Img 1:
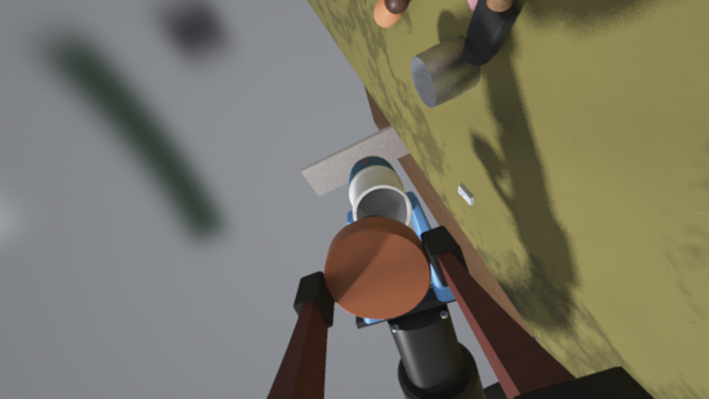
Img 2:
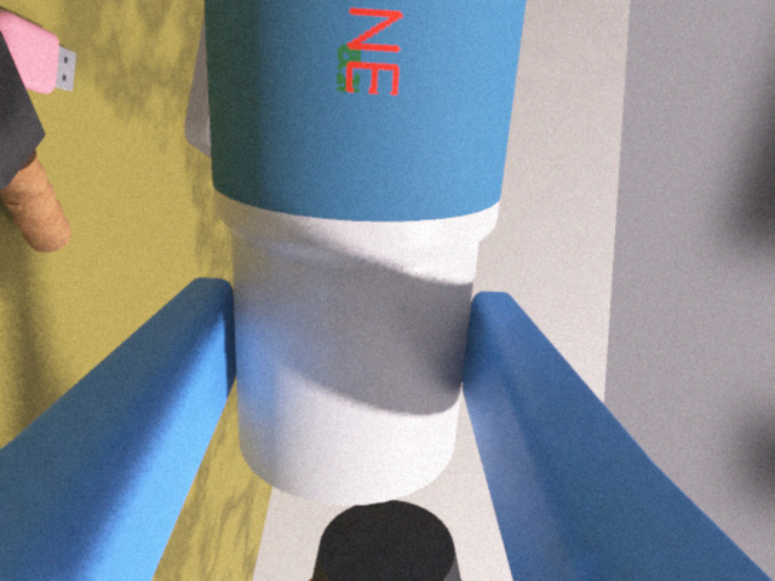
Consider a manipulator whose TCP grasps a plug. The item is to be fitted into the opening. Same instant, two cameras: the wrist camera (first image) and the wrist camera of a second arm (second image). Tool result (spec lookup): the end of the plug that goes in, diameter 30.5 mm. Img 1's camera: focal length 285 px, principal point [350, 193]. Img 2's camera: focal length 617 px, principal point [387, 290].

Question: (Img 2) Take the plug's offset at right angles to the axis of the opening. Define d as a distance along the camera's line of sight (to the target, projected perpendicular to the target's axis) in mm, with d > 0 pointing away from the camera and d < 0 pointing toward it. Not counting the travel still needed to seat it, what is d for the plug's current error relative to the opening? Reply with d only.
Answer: -0.9

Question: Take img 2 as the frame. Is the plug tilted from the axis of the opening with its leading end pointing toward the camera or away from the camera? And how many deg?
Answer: away, 0.3°

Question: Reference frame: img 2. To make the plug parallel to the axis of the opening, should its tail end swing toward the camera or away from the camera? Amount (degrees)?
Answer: away, 0.3°

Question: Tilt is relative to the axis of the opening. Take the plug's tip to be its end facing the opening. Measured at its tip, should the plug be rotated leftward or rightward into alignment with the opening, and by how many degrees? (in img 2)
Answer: Rightward, 3.0°

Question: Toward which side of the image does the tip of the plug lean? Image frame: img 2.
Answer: Left

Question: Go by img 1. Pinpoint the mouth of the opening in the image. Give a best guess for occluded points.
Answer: [382, 213]

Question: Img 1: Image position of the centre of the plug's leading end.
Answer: [374, 236]

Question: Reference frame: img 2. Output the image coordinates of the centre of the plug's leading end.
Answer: [386, 545]

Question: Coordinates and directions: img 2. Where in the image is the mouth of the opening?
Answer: [347, 432]

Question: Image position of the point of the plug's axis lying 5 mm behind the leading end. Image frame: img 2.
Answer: [386, 567]

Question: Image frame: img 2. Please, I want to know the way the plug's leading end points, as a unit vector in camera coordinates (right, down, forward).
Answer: [0.01, -0.93, -0.37]

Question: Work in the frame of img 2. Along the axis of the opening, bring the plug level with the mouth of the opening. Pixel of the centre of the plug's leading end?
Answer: [395, 438]

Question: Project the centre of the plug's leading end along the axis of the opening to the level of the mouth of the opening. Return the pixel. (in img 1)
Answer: [370, 219]
